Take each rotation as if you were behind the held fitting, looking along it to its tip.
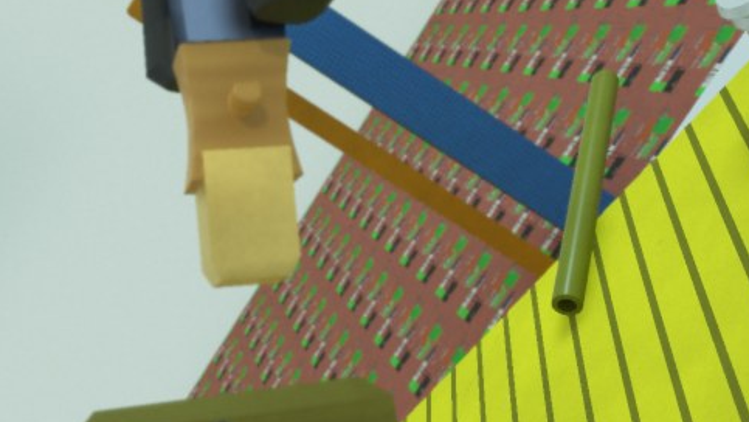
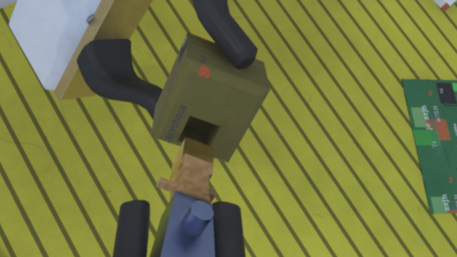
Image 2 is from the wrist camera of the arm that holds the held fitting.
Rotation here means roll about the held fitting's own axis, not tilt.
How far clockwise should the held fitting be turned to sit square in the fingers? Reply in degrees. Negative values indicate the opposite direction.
-21
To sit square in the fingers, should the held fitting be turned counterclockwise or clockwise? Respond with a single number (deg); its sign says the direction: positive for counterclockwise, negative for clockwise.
21
